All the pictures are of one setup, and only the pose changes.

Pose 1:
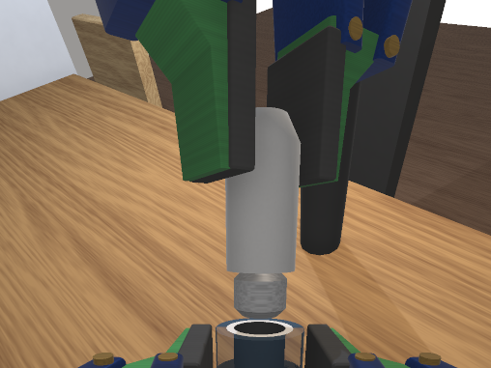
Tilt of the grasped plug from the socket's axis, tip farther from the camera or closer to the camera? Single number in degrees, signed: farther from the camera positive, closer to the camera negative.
0

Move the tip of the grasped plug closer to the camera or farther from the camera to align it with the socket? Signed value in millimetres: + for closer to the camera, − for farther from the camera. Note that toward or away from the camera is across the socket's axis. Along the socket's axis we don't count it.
0
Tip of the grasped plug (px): (259, 314)

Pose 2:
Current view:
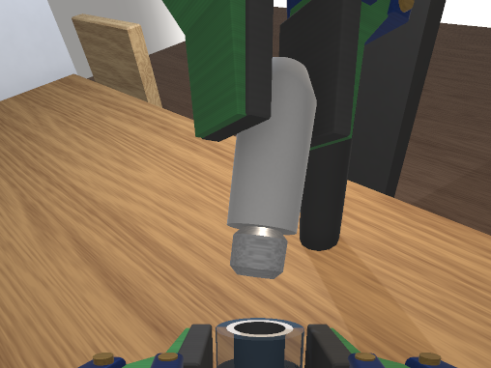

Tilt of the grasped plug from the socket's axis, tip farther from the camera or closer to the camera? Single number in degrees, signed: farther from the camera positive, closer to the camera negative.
-5

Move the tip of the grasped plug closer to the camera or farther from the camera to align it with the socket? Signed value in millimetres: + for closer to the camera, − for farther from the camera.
0
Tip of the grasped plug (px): (255, 276)

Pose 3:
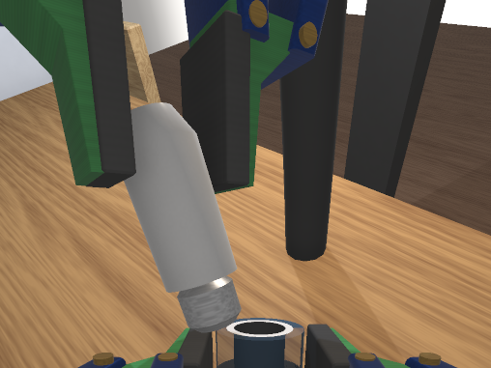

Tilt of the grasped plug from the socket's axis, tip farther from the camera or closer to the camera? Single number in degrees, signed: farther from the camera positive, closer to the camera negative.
3

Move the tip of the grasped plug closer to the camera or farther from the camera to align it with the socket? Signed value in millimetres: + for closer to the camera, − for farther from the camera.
-9
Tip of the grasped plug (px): (217, 324)

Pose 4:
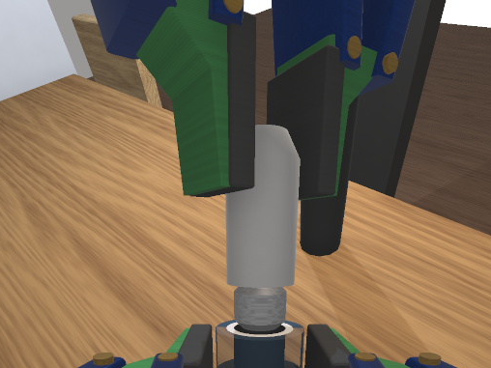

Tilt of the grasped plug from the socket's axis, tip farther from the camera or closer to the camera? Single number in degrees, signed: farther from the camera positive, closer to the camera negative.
0

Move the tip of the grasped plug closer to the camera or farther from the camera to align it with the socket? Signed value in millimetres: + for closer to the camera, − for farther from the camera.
0
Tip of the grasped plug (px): (259, 326)

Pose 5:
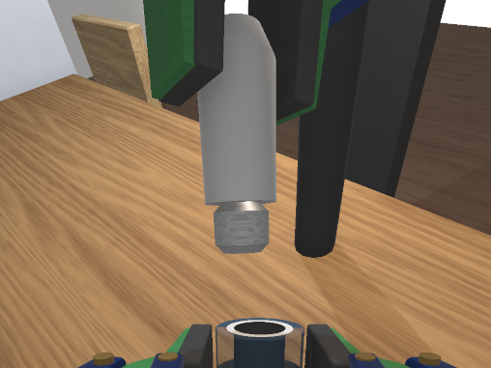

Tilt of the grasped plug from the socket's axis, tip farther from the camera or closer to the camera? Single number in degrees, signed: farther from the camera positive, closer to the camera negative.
1

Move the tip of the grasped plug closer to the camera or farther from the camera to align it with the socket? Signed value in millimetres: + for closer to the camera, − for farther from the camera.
2
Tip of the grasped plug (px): (242, 252)

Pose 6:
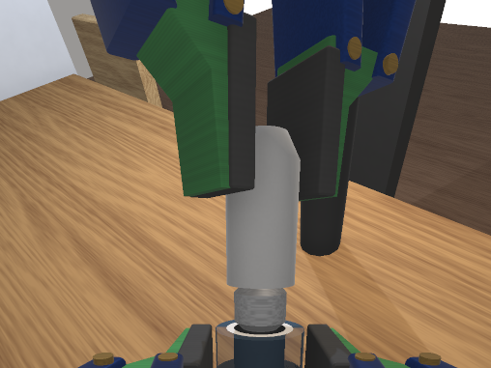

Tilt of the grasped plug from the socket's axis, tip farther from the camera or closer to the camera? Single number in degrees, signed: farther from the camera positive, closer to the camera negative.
0

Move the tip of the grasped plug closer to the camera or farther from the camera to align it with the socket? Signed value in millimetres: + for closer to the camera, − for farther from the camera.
0
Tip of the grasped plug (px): (259, 327)

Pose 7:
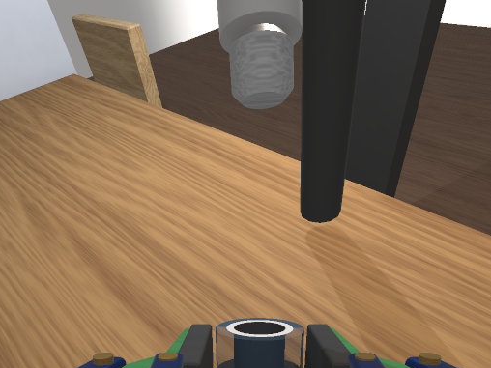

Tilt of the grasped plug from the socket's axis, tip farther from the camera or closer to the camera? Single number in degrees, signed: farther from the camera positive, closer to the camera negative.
-1

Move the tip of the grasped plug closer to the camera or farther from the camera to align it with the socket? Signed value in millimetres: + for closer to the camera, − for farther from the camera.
0
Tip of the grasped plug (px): (263, 101)

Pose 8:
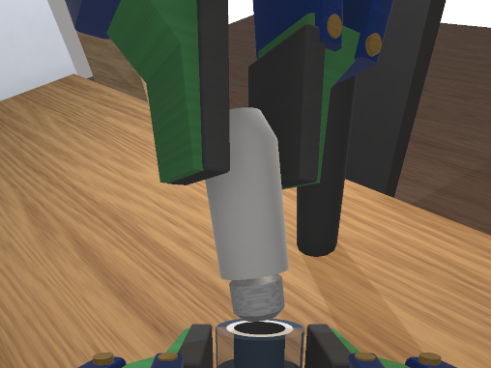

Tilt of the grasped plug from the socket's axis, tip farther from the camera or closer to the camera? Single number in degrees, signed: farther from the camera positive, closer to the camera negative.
4

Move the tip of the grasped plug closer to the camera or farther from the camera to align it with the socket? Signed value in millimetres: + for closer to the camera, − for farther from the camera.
0
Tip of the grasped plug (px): (259, 315)
